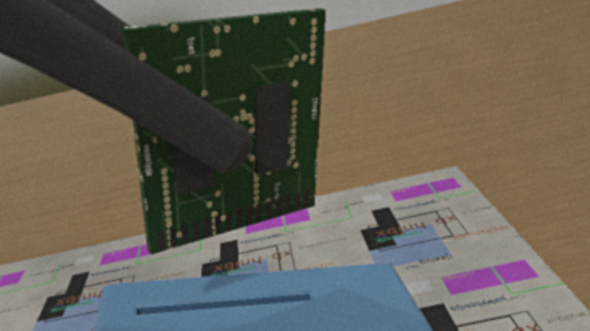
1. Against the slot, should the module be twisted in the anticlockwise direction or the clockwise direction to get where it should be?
clockwise
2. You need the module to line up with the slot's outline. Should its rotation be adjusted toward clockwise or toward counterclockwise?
It should be adjusted toward clockwise.
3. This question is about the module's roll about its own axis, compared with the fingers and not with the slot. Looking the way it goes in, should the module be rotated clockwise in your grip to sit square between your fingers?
Yes
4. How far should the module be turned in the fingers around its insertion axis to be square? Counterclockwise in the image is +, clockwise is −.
-23.2°
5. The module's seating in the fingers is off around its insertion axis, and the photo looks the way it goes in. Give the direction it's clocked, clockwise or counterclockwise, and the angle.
counterclockwise, 23.2°
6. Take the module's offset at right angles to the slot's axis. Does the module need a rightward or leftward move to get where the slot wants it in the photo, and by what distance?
Leftward, 2.4 mm
